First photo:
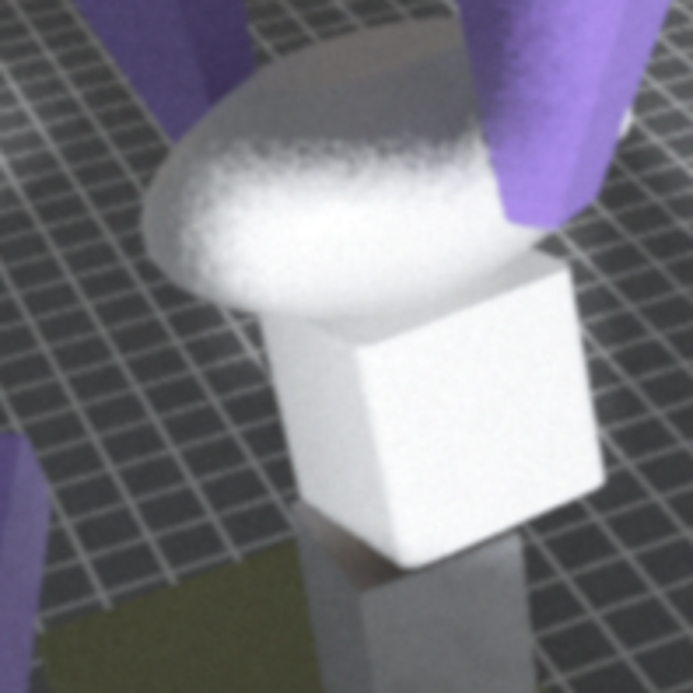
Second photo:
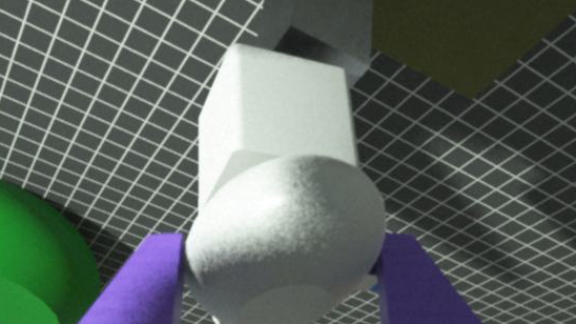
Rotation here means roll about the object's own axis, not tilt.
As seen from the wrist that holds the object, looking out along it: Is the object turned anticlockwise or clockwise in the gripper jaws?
Clockwise
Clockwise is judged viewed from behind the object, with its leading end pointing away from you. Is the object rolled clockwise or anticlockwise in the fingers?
Clockwise
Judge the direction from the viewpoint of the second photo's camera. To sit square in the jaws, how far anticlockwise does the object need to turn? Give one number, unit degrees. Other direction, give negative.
21
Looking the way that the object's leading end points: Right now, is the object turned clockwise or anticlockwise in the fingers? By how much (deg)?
21° clockwise
